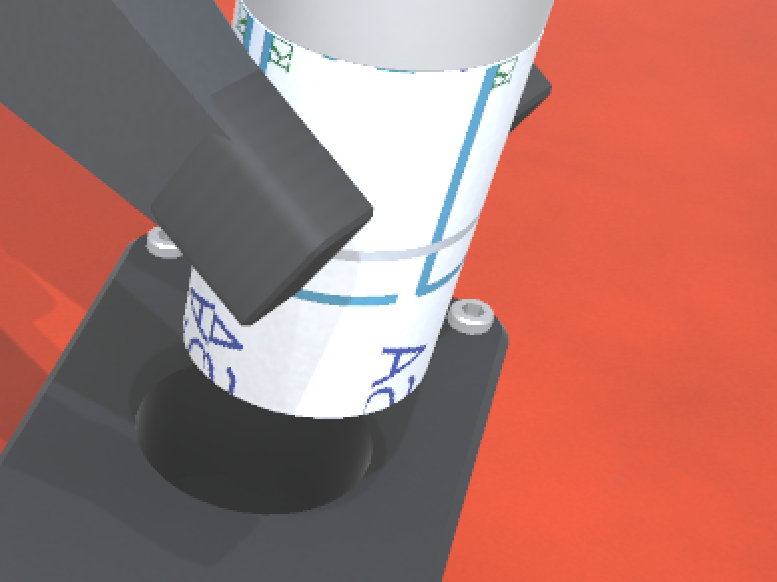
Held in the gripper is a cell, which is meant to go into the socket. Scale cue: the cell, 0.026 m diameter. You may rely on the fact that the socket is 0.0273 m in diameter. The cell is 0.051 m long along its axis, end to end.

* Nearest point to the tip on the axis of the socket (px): (276, 330)
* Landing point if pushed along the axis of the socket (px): (278, 444)
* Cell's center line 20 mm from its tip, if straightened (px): (349, 162)
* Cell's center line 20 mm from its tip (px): (349, 160)
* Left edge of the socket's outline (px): (138, 410)
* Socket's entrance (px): (253, 432)

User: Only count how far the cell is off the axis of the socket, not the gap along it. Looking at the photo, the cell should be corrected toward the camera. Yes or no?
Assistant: No
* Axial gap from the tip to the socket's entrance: 14 mm

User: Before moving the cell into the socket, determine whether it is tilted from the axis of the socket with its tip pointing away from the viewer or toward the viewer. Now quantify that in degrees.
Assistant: 0.9° toward
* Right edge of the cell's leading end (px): (427, 365)
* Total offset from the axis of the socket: 3 mm
